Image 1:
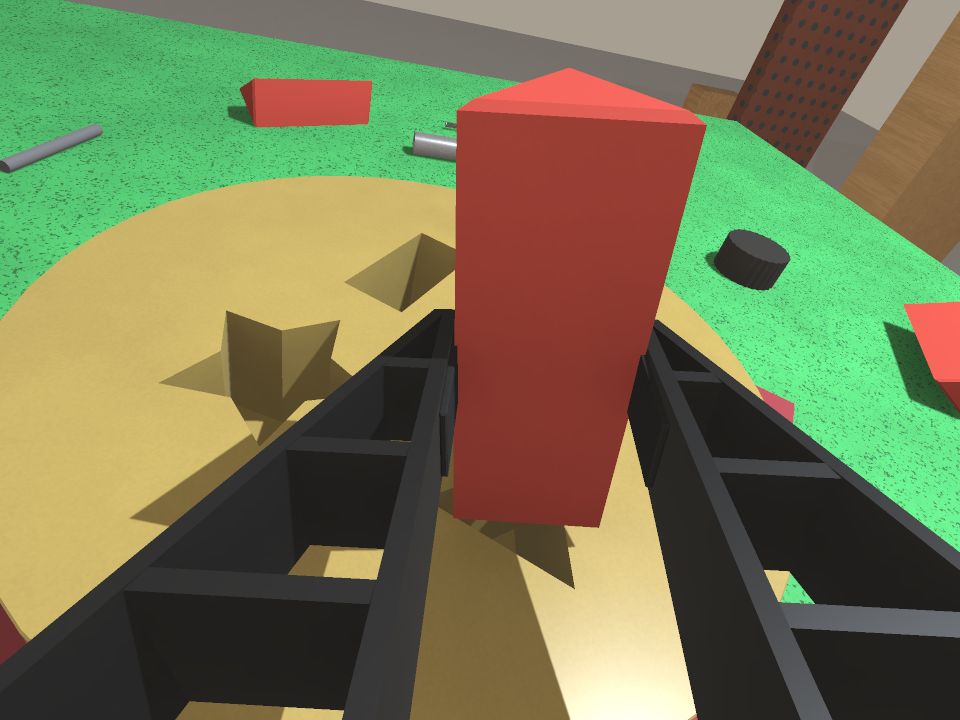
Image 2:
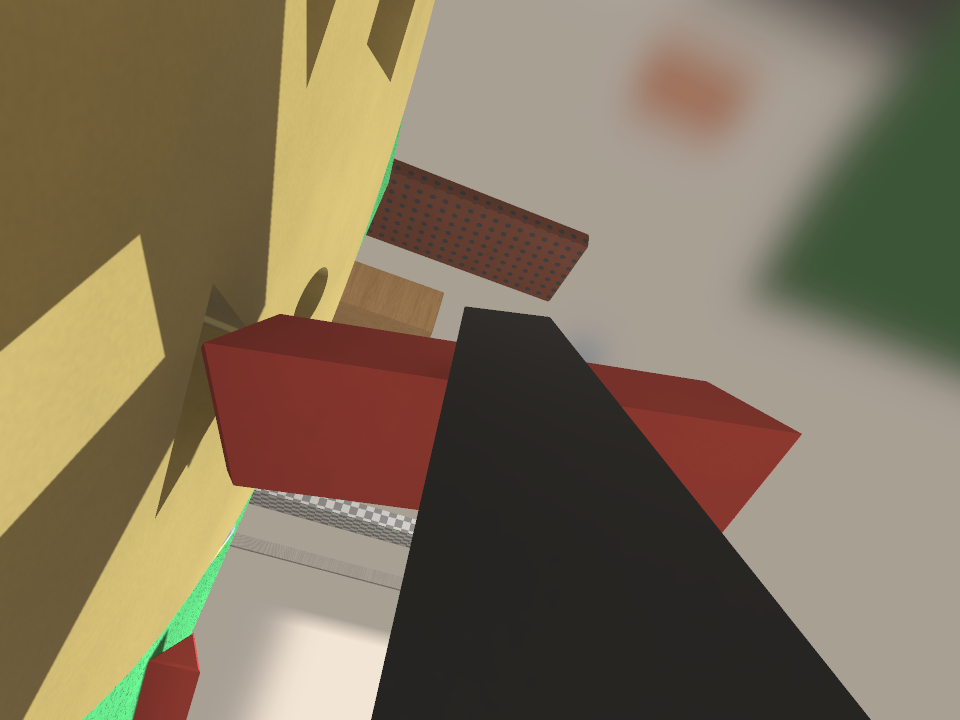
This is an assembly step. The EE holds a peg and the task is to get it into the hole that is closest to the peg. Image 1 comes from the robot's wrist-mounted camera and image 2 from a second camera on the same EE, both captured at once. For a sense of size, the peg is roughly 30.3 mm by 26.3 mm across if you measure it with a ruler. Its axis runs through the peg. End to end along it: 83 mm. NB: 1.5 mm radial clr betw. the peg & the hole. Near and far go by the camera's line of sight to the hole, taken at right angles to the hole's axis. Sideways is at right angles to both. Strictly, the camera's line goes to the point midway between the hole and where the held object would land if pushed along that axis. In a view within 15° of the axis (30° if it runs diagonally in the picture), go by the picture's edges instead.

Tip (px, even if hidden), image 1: (525, 492)
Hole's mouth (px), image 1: (517, 507)
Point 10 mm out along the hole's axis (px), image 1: (530, 480)
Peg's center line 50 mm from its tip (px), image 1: (550, 300)
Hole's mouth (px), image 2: (213, 381)
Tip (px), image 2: (235, 379)
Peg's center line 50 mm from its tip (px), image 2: (549, 426)
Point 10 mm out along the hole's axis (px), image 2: (279, 401)
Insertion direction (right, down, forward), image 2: [-0.93, -0.32, -0.16]
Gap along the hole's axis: 2 mm
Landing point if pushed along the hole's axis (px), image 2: (220, 375)
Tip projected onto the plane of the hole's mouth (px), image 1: (522, 498)
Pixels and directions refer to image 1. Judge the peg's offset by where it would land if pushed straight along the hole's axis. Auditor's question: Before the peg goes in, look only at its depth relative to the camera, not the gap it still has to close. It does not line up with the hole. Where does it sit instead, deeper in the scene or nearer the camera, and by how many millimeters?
Deeper in the scene, 3 mm
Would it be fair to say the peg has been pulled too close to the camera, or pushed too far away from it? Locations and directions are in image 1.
pushed
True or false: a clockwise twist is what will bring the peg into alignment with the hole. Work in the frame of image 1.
True
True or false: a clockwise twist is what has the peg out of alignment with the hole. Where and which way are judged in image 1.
False
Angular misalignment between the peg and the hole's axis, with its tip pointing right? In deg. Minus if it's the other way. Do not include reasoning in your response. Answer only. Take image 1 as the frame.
+11
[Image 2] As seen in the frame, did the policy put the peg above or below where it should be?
Above
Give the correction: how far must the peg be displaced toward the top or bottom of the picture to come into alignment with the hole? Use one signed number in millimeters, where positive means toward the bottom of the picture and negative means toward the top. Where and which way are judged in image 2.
+1 mm
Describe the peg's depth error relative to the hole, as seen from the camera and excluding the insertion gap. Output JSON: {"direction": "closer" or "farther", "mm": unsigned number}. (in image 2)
{"direction": "farther", "mm": 3}
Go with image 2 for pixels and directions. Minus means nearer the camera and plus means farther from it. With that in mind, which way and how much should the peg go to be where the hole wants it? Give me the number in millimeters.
-3 mm
